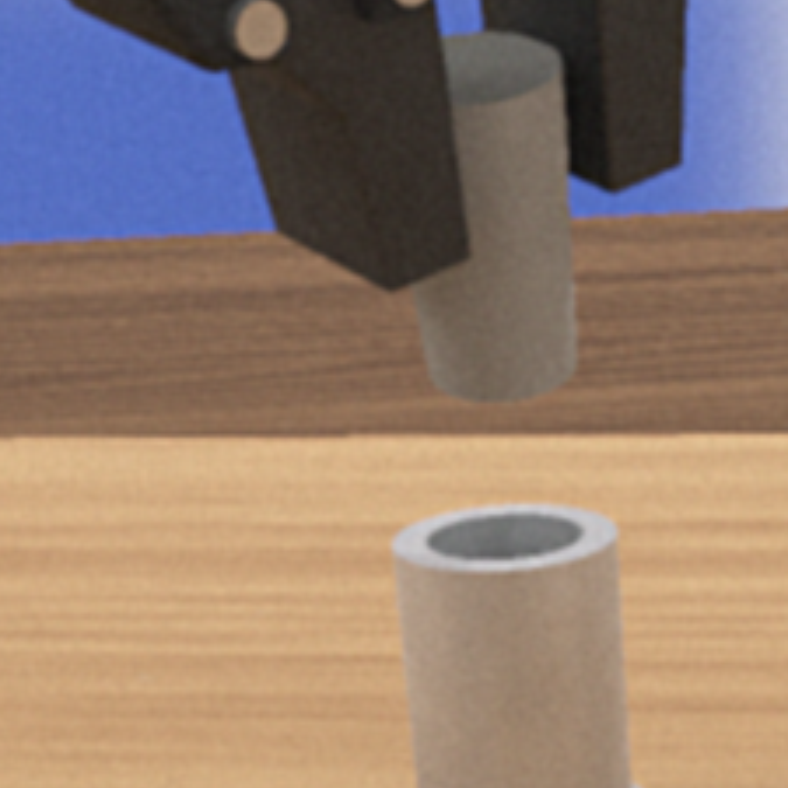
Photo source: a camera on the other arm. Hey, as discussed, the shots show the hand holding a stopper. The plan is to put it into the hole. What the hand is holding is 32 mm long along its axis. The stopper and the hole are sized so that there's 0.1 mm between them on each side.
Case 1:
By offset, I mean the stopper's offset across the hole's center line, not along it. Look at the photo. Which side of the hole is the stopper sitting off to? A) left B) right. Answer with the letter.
B
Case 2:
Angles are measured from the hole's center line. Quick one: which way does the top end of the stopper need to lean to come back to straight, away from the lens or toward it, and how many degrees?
Away from the lens, 17.4°
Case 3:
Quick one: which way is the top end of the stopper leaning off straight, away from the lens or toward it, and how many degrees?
Toward the lens, 17.4°
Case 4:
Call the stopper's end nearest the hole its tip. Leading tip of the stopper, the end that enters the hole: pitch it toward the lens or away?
Toward the lens
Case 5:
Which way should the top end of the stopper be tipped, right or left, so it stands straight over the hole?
It should be tipped right.
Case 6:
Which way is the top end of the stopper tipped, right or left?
It's tipped left.
